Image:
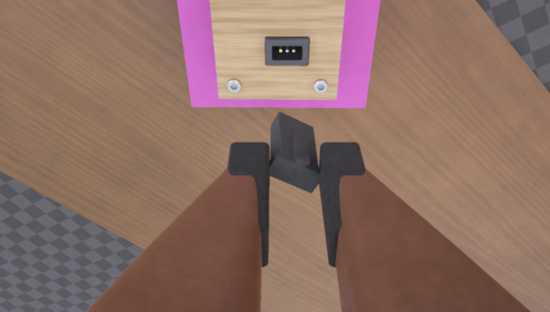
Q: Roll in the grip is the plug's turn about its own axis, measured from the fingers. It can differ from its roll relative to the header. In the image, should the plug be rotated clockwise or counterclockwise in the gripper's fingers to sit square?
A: counterclockwise

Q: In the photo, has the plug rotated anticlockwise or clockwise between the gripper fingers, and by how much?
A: It has rotated 27.8° clockwise between the fingers.

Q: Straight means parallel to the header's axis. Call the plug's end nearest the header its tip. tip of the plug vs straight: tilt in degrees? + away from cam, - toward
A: +4.4°

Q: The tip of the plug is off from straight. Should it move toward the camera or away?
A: toward

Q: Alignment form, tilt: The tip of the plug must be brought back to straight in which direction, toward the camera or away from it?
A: The tip must be brought back 4.4° toward the camera.

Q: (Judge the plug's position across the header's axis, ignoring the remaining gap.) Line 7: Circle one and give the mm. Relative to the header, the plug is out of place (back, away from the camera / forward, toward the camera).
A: Forward, toward the camera, 4.6 mm

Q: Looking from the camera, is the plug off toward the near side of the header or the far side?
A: Near side

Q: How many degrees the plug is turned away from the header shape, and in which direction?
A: 28.0° clockwise

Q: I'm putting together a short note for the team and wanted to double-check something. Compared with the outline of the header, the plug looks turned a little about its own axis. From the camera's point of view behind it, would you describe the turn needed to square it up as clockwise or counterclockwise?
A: Counterclockwise

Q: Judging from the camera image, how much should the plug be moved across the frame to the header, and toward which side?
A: 1.2 mm toward the left
